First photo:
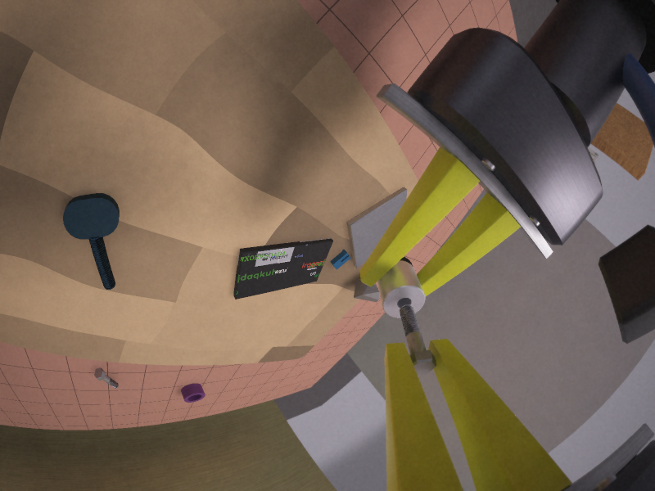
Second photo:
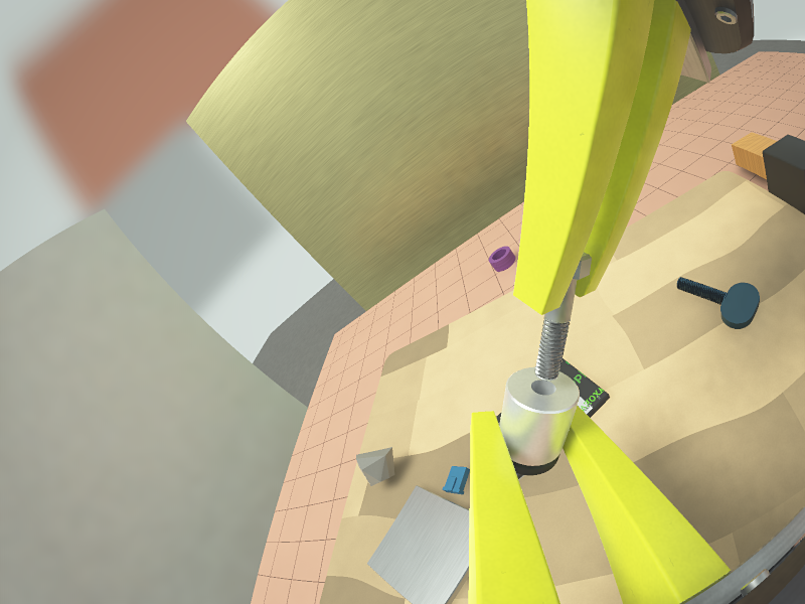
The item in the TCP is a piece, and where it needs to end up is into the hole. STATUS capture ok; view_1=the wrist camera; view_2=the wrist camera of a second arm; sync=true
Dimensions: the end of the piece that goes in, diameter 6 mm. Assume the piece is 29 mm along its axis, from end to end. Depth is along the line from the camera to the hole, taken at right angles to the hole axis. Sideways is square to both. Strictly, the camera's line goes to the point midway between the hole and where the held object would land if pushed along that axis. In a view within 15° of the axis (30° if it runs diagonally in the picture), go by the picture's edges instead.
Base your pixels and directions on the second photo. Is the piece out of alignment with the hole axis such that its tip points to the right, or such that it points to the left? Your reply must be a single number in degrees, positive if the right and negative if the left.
-1

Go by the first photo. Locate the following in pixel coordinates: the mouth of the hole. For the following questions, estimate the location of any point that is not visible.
[404, 303]

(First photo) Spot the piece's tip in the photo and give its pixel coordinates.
[406, 309]

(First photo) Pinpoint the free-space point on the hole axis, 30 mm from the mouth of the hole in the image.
[421, 362]

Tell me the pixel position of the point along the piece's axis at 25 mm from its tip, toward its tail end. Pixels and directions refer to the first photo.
[420, 359]

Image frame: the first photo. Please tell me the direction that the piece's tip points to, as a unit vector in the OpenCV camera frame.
[0.00, -0.51, 0.86]

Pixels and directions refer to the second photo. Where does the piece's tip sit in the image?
[546, 374]

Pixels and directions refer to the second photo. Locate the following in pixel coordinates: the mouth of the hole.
[543, 387]

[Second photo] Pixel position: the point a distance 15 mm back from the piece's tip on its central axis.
[557, 315]

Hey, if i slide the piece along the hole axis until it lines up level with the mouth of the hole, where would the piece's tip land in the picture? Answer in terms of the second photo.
[543, 387]

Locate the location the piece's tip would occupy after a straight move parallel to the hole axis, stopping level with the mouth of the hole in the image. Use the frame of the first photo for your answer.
[404, 303]
